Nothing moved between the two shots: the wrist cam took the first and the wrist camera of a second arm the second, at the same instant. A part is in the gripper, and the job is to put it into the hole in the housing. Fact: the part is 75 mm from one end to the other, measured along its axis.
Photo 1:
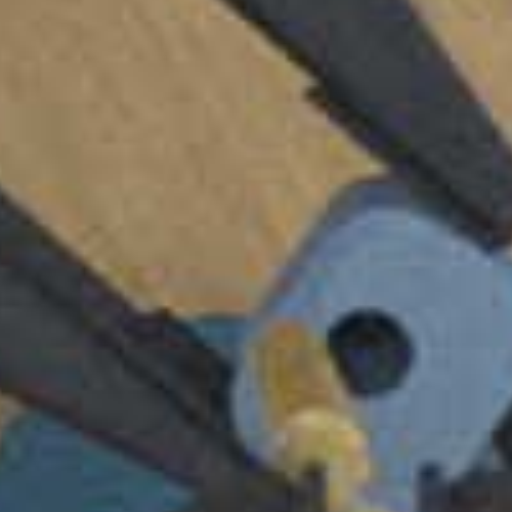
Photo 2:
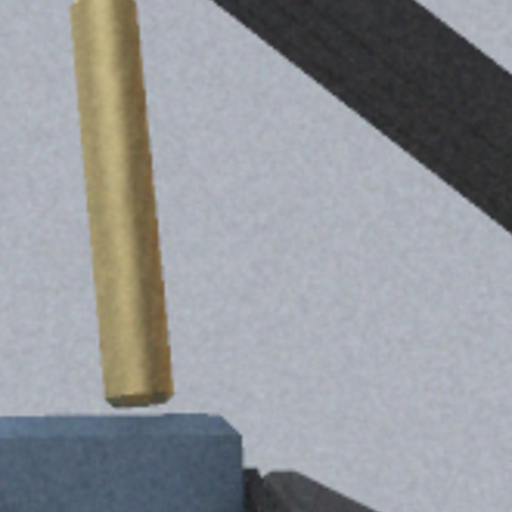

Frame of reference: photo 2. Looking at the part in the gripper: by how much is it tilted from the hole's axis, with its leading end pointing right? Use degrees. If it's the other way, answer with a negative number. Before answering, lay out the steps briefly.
Leading end at [140, 404]
30 mm back along its center line: [106, 46]
If it were straight, that would be at [132, 38]
The difference has a component of 26.2 px left
At about 12.21 px/mm, that's 26.2 / 12.21 = 2.1 mm
Its back end leans asin(2.1 / 30) = 4° that way, so its leading end points right
So: 4
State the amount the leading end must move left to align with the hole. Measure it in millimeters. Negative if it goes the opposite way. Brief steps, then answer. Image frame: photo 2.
Leading end at [140, 404], hole at [97, 418]
Gap along the axis ≈ 0.8 mm
Pushed straight in, it lands at [140, 414]
Its miss has a component of 43.1 px right
Scale that way ≈ 12.27 px/mm
Offset = 43.1 / 12.27 = 3.5 mm
So: 3.5
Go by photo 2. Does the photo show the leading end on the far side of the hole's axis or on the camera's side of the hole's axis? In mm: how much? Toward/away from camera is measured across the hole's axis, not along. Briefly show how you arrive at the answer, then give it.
Photo 2: leading end at [140, 404], hole at [97, 418]
Photo 1: leading end at [286, 350], hole at [366, 354]
Let g be the gap along the axis, d the offset away from photo 2's camera, and s the offset to the right in photo 2
s ≈ 3.5 mm
In photo 2 it looks 1.1 mm out along the axis: 1.0 g - 0.05 d = 1.1
In photo 1 it looks -6.1 mm across the axis (right is positive): 0.74 d - 0.68 s = -6.1
Solving: g = 0.8 mm, d = -5.0 mm
So: 5.0 mm to the camera's side
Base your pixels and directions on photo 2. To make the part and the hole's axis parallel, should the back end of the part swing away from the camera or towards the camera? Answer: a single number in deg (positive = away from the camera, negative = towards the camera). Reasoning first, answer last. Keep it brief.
Leading end at [140, 404]
30 mm back along its center line: [106, 46]
If it were straight, that would be at [132, 38]
The difference has a component of 5.3 px away from the camera
At about 3.47 px/mm, that's 5.3 / 3.47 = 1.5 mm
Its back end leans asin(1.5 / 30) = 3° that way, so its leading end points towards the camera
So: -3
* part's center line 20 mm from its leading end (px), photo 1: [305, 407]
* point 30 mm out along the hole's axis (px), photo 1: [371, 456]
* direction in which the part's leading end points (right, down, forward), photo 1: [-0.11, -0.16, 0.98]
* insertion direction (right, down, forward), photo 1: [-0.03, -0.18, 0.98]
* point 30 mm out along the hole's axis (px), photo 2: [91, 66]
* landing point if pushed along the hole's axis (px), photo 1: [286, 348]
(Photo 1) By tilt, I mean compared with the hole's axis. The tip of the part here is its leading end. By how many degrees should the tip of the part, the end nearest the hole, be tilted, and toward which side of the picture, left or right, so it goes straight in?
5° to the right
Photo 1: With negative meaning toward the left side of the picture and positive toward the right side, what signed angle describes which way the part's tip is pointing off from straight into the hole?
-5°
